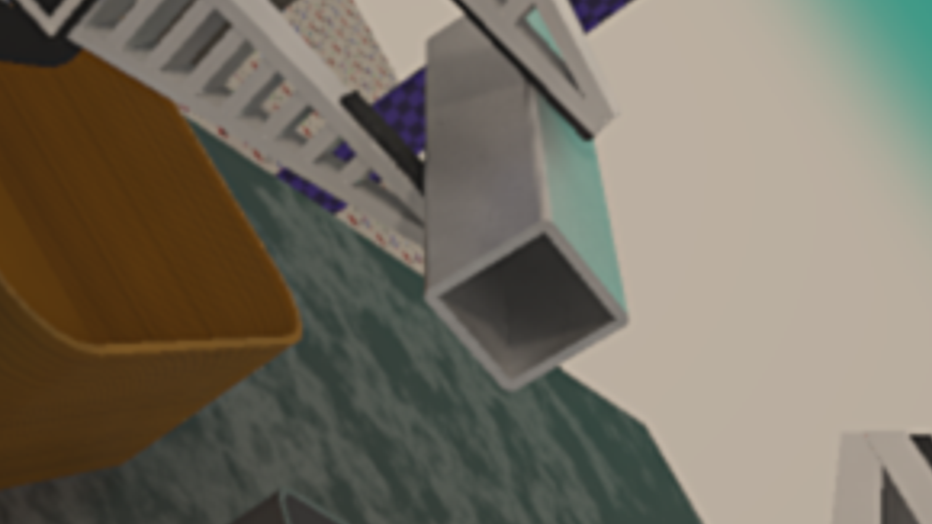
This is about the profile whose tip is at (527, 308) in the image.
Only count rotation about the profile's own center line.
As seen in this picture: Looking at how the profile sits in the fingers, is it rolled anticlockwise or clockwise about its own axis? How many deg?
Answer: clockwise, 12 degrees
